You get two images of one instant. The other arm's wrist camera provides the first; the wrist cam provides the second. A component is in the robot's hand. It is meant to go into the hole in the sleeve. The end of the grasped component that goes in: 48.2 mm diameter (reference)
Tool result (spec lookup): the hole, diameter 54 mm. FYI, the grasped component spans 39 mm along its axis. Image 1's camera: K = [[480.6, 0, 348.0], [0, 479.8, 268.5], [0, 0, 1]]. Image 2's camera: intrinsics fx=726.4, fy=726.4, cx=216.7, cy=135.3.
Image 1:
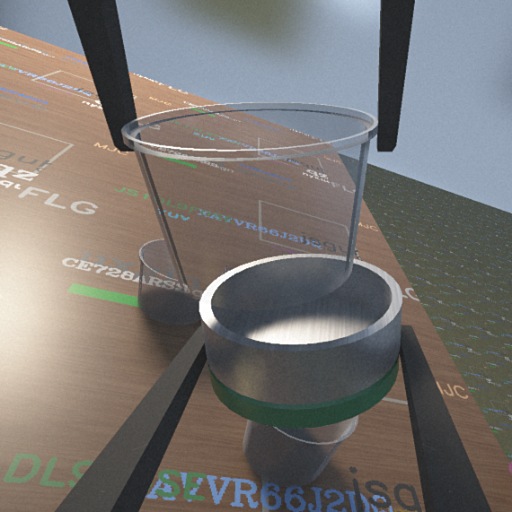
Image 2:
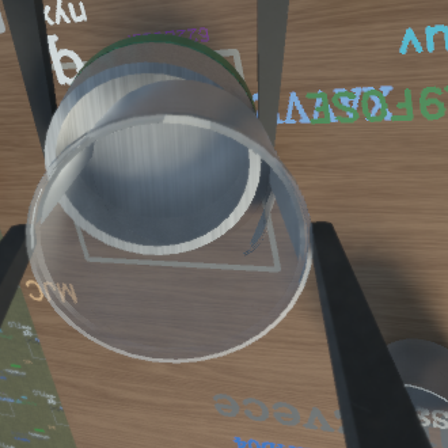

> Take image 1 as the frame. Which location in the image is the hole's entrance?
(302, 293)

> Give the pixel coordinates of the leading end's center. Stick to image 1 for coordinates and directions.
(267, 264)

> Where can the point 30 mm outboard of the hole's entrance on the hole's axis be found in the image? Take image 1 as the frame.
(298, 197)

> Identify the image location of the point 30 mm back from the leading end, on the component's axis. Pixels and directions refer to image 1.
(258, 159)

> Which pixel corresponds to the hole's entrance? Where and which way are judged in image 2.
(152, 164)

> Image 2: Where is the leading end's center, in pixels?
(181, 167)

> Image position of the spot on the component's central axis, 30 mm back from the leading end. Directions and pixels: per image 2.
(172, 225)

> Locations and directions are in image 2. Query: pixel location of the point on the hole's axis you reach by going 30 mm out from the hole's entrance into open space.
(140, 221)

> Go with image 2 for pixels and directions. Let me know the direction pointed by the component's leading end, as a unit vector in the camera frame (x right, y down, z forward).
[0.02, -0.39, 0.92]

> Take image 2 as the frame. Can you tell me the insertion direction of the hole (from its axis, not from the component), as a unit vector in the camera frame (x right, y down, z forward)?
[0.02, -0.42, 0.91]

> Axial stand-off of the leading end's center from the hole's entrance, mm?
12.0 mm

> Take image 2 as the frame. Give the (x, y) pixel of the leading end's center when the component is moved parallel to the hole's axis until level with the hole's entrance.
(183, 147)

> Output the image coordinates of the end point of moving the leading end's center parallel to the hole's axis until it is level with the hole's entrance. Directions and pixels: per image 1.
(270, 301)

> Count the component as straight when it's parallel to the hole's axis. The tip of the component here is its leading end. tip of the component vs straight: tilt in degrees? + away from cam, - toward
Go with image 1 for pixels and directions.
+2°

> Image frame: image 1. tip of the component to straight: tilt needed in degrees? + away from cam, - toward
-2°

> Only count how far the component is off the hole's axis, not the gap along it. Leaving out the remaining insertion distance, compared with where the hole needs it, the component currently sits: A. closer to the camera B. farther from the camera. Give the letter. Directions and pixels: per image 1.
A

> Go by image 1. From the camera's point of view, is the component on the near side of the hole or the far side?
The near side.

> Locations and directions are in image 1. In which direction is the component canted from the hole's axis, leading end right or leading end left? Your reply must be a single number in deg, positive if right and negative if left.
0

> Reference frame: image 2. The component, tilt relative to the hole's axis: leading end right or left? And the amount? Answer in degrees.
0°

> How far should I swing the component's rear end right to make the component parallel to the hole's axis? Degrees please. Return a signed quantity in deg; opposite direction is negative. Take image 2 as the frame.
0

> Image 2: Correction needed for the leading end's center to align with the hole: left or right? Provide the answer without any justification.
left
